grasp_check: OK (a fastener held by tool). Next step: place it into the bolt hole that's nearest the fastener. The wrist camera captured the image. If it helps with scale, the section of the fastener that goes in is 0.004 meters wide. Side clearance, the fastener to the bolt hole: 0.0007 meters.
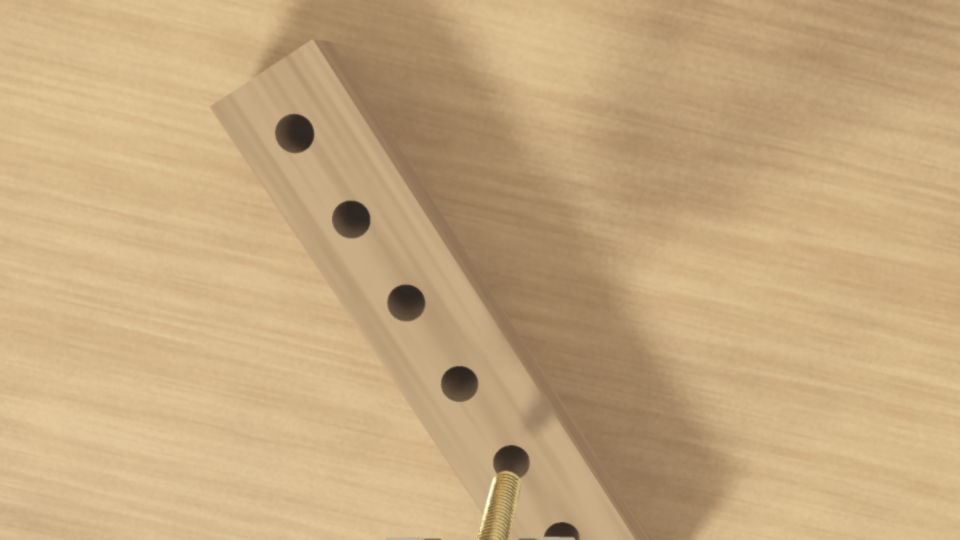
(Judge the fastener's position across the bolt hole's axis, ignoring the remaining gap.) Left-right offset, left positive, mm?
0.8 mm
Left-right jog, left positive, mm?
-0.8 mm
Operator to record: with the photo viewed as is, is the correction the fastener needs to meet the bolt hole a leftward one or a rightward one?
Rightward
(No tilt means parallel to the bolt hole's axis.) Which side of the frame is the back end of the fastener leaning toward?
Left
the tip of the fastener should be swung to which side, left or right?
left
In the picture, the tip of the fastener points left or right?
right
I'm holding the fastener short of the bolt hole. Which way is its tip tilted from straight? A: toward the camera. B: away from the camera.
A
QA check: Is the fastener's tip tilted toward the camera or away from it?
The tip is tilted 7.3° toward the camera.
